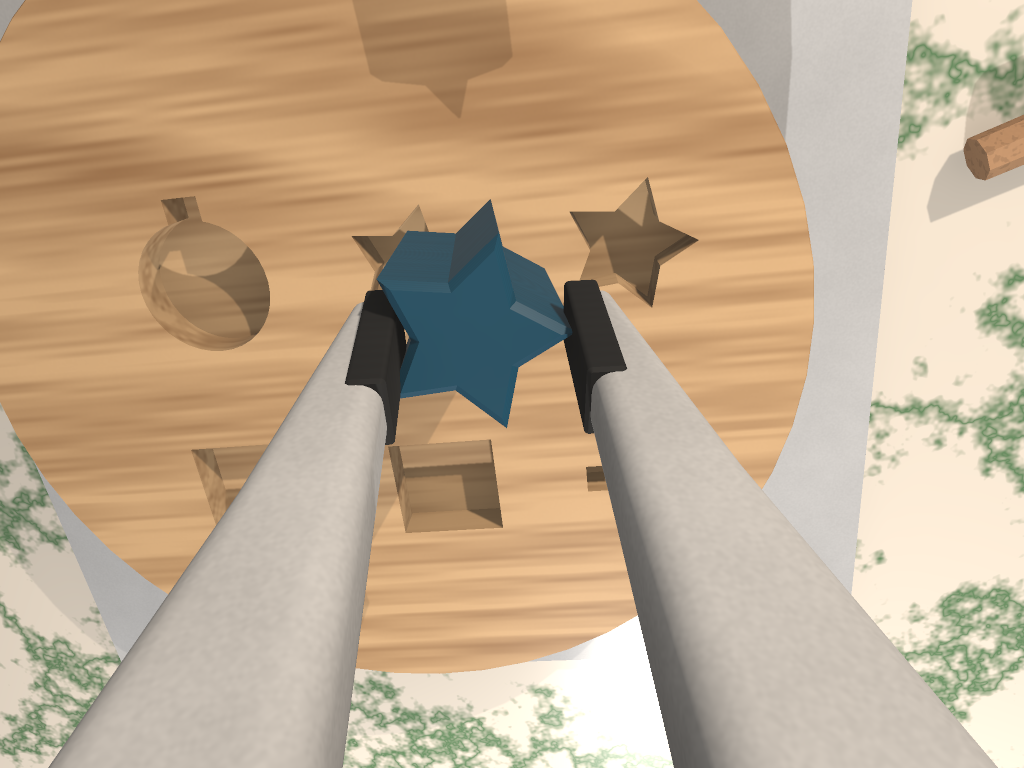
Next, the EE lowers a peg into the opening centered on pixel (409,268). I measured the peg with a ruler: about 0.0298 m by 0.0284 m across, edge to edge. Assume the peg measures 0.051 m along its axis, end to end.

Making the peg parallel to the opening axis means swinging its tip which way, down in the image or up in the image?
up

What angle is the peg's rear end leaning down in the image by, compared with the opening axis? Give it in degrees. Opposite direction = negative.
-3

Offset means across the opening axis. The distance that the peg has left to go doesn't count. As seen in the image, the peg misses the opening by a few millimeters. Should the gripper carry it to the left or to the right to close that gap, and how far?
To the left, 18.1 mm

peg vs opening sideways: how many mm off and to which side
18.1 mm, right

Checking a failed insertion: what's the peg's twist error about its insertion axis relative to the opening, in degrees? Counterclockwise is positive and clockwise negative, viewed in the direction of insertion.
-4°

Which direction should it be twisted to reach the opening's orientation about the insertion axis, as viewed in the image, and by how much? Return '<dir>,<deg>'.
counterclockwise,4

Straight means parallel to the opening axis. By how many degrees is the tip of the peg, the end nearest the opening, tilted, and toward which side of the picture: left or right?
6° to the left

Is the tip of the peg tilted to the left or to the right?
The tip is tilted to the left.

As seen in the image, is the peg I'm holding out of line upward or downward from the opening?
upward

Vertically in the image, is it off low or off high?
High

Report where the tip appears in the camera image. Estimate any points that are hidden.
(471, 270)

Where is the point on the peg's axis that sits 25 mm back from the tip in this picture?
(470, 297)

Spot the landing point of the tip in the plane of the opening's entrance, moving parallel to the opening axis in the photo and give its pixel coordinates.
(481, 248)

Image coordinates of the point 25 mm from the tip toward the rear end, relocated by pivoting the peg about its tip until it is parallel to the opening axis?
(455, 304)
